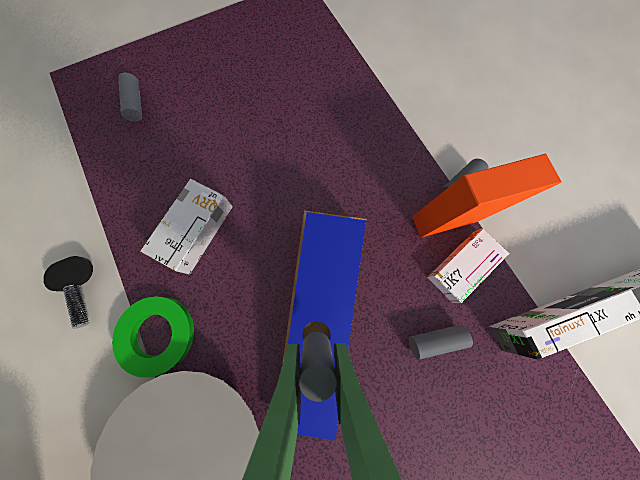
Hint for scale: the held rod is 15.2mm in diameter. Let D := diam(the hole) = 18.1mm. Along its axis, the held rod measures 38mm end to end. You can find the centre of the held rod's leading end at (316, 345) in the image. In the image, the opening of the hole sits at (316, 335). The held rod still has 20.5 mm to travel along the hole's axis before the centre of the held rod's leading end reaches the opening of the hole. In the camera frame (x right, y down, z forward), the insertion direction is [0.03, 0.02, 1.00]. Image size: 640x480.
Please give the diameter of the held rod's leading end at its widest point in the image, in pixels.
28 px

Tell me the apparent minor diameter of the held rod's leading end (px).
27 px

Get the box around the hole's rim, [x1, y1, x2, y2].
[302, 321, 330, 349]

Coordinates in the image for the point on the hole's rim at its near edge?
(316, 321)

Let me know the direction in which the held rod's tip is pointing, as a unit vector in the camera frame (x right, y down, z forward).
[0.02, 0.00, 1.00]

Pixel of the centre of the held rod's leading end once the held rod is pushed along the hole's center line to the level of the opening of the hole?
(316, 332)

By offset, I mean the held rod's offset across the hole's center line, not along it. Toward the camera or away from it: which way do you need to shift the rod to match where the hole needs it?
Away

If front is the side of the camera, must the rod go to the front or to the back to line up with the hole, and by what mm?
To the back, 1.7 mm.
